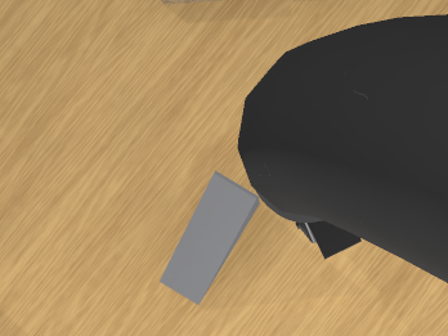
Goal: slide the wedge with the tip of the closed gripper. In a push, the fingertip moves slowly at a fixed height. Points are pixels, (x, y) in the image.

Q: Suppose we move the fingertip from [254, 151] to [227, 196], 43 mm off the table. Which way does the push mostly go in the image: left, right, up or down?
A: down

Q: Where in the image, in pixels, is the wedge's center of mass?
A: [217, 225]

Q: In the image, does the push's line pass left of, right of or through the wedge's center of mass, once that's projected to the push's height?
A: Through it

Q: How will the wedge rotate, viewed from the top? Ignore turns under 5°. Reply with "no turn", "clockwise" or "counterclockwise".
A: no turn
